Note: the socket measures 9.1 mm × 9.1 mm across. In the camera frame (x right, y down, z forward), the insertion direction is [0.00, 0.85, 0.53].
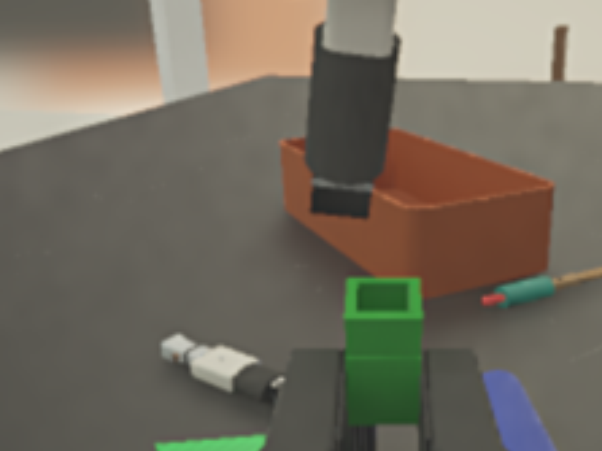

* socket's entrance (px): [383, 297]
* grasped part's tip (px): [340, 204]
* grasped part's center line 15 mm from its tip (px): [351, 99]
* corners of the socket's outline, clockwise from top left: [357, 282], [409, 282], [411, 312], [355, 312]
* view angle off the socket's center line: 57°
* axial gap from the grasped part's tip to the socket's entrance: 23.3 mm
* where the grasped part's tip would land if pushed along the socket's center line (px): [344, 340]
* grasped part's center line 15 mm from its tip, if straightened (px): [336, 98]
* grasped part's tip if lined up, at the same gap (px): [383, 169]
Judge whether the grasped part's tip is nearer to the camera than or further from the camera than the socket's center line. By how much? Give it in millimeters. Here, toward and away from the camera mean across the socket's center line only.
nearer, 12.0 mm
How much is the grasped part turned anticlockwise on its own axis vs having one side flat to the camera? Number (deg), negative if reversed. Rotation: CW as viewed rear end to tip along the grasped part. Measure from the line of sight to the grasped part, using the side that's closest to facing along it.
+1
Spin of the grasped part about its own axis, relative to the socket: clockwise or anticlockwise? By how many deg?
anticlockwise, 1°
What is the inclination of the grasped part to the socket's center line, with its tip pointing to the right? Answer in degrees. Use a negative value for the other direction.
-7
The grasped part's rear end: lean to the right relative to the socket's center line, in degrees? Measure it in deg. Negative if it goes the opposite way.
+7
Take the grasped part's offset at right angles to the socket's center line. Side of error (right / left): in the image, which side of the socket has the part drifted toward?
Left
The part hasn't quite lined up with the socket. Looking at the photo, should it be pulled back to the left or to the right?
It should be pulled back to the right.
